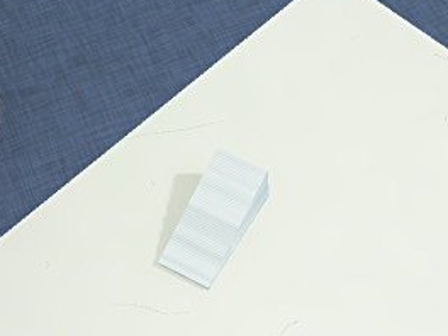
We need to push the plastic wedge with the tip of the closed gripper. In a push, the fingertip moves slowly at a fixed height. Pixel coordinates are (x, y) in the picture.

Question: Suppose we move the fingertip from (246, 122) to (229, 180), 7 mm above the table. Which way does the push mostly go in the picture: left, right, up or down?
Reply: down

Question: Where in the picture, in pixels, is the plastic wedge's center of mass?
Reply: (221, 210)

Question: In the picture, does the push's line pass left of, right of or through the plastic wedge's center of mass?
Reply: Through it

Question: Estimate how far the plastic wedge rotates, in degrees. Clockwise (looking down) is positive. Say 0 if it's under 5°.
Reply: 0
